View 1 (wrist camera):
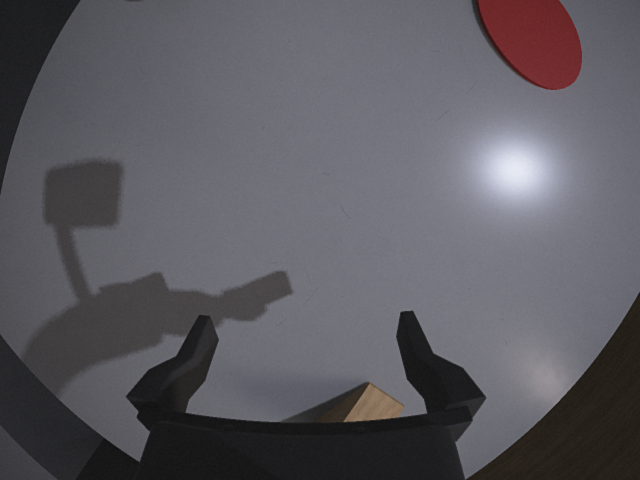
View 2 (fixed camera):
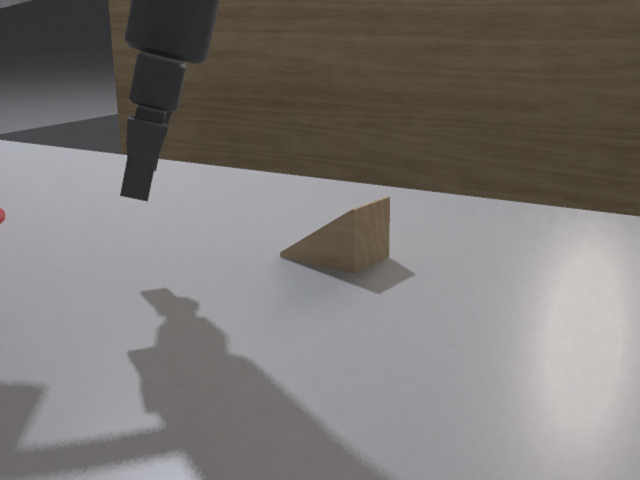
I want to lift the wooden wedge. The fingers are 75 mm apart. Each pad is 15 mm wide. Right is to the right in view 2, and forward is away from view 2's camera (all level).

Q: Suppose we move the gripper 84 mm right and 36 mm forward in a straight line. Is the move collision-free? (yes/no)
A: yes
